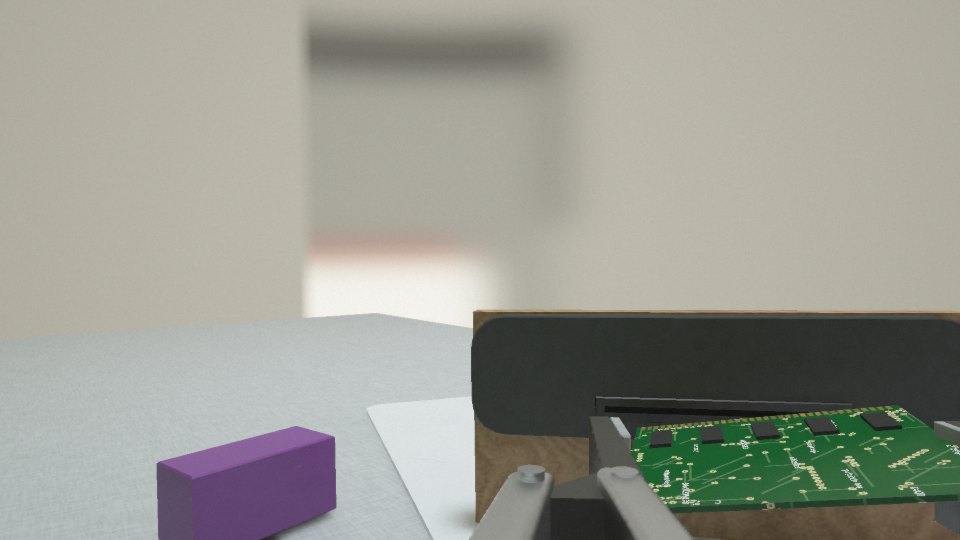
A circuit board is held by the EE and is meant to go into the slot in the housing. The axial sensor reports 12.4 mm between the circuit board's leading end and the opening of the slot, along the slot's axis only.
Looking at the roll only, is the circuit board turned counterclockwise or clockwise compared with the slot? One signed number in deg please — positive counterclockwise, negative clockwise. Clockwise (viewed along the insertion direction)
+9.4
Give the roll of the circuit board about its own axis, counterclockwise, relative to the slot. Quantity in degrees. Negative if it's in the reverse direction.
+9.4
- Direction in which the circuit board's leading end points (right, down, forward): [0.31, -0.02, 0.95]
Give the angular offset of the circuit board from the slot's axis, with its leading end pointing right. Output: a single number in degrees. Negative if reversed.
+7.9
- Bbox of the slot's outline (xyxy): [607, 406, 838, 419]
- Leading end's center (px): (759, 419)
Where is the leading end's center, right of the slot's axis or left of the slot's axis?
Right
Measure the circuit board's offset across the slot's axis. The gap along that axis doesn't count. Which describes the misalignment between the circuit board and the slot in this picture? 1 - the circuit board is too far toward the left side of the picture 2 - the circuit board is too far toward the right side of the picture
2
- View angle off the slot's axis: 17.6°
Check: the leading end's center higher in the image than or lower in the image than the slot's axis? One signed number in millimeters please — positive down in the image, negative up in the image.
-1.6
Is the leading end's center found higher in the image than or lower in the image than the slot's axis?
Higher
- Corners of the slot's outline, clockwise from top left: (607, 406), (838, 413), (838, 419), (607, 412)
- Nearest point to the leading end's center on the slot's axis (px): (727, 423)
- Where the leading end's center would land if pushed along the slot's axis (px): (749, 409)
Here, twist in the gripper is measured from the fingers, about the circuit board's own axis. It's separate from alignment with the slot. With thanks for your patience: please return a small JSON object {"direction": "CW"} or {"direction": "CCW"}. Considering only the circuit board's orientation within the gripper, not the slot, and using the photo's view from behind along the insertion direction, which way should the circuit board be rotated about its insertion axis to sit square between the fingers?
{"direction": "CW"}
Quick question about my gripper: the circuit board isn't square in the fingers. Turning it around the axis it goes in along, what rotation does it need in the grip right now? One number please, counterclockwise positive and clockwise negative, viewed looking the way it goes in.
-9.8°
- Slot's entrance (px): (719, 412)
